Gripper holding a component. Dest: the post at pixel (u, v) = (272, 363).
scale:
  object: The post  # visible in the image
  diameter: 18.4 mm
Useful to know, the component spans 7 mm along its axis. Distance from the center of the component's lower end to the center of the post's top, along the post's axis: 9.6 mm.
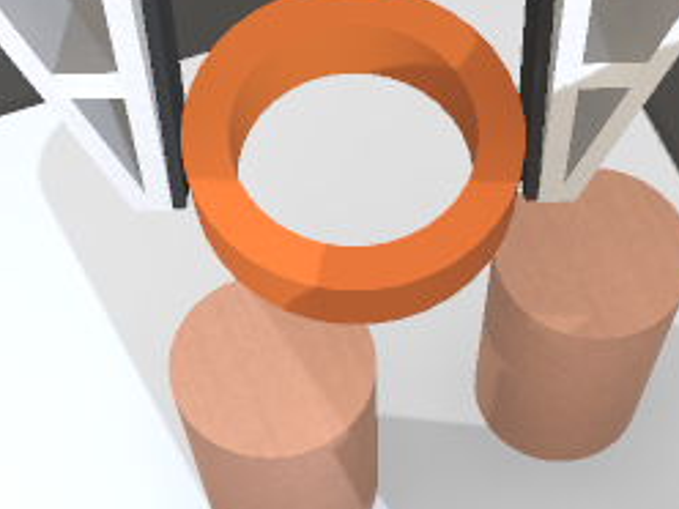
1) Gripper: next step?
Tilt the component's tail end 5 degrees away from the camera, pivoting on its leading end. Shift the component 9 mm left and 12 mm towards the camera. Then push it straight on.
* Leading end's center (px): (355, 176)
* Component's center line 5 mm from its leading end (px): (354, 143)
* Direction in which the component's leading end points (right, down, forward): [-0.02, 0.24, 0.97]
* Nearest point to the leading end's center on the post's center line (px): (263, 305)
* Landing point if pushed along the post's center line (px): (357, 241)
